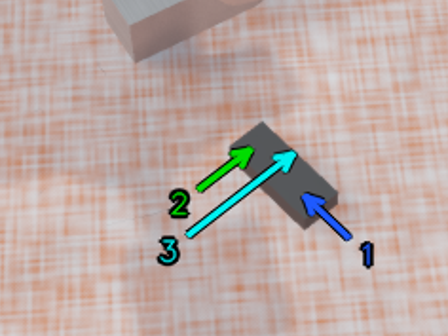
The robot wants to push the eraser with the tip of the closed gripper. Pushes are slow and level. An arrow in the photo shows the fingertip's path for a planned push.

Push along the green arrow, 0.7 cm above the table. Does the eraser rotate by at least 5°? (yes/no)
yes

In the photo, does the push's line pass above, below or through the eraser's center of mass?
Above it

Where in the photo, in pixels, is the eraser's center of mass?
(283, 175)

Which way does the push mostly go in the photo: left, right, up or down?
right

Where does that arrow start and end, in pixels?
From (199, 188) to (249, 150)
